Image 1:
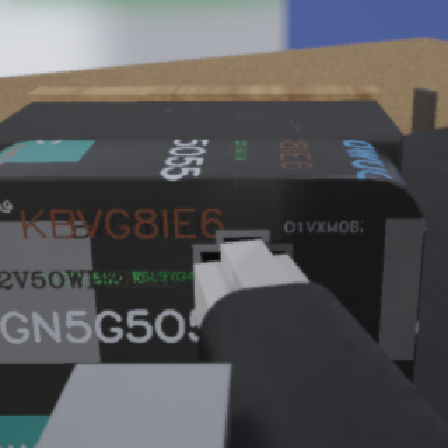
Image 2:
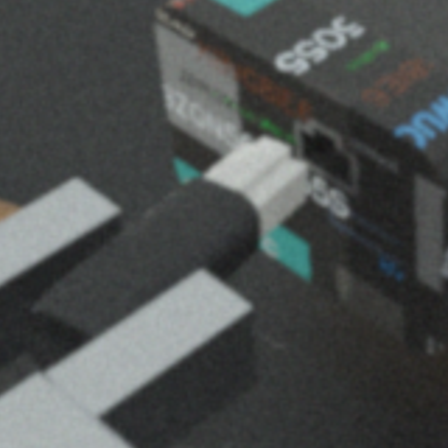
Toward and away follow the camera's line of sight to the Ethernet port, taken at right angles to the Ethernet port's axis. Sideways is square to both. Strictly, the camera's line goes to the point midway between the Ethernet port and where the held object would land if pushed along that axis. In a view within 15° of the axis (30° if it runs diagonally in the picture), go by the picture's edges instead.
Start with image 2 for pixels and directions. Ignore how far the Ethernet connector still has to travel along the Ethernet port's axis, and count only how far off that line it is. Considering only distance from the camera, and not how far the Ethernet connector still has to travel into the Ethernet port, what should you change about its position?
Move it farther from the camera
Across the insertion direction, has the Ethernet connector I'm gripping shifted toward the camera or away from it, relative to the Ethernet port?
It has shifted toward the camera.
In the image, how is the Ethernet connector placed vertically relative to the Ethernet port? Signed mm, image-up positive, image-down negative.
+3.2 mm
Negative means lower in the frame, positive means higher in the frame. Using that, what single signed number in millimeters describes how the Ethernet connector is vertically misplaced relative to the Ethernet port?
+3.2 mm
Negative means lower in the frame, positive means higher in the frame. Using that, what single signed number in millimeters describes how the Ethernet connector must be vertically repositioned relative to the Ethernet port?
-3.2 mm
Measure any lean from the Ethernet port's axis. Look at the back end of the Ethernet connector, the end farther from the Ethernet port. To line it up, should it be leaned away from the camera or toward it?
Away
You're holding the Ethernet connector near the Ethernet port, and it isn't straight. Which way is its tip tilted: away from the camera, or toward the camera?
away
